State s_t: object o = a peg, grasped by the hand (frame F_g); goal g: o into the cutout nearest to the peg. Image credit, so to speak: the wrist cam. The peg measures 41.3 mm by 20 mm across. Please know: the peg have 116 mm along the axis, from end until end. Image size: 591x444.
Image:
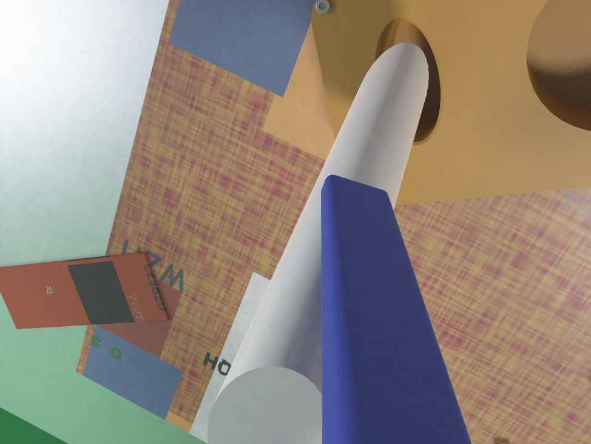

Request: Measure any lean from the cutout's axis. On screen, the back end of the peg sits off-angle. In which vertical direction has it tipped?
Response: Down
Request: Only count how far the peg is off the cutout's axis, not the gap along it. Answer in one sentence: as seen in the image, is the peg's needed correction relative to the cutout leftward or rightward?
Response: Its needed correction is rightward.
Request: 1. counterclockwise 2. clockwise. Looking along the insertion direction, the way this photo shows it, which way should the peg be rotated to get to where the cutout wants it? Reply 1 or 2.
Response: 1
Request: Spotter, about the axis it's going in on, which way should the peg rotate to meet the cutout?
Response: Counterclockwise
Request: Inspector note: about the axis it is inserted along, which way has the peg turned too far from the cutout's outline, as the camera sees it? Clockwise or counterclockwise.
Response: clockwise
